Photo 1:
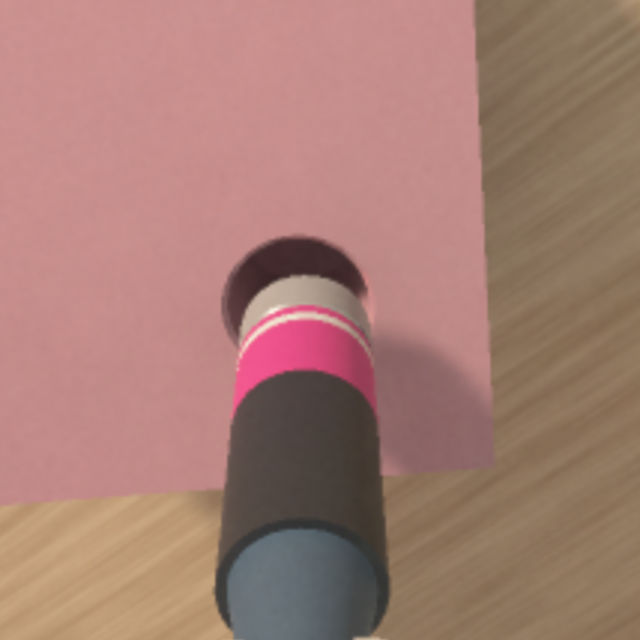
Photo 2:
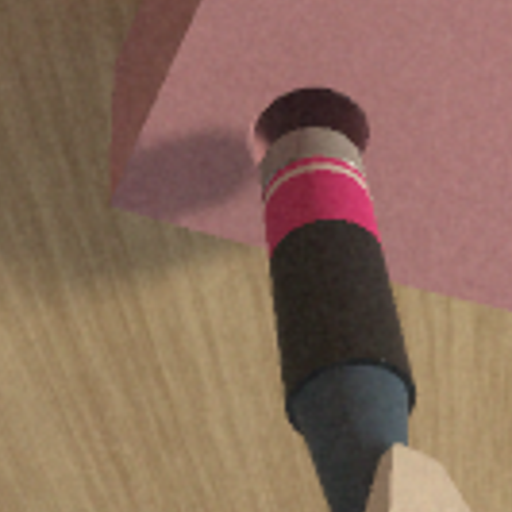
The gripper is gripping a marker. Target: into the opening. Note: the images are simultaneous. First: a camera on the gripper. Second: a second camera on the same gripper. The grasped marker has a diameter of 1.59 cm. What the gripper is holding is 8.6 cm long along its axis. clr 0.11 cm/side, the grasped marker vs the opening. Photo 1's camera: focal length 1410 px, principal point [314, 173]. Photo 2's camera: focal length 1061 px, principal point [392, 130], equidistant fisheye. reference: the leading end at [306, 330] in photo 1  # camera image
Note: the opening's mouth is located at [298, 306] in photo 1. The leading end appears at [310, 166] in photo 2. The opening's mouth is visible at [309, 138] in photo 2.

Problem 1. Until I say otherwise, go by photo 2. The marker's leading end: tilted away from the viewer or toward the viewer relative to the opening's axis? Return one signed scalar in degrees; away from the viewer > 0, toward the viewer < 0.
2.2
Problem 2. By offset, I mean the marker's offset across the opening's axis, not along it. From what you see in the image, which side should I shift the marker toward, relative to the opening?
The right
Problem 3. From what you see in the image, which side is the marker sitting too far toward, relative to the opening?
The left
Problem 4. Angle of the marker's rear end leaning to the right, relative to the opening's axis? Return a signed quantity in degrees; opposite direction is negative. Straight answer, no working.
-1.6
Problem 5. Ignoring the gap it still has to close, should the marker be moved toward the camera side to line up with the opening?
Yes
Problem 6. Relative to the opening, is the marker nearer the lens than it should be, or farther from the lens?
Farther
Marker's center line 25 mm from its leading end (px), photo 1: [304, 443]
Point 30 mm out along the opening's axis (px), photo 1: [298, 425]
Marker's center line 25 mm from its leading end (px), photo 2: [328, 272]
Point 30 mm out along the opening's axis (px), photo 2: [337, 265]
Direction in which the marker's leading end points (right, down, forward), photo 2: [-0.16, -0.55, 0.82]
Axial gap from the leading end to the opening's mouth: 6 mm
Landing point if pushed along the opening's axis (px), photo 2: [305, 142]
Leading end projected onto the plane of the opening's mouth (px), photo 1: [305, 308]
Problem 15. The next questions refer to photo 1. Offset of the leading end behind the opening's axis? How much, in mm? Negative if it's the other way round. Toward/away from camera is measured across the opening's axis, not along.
0
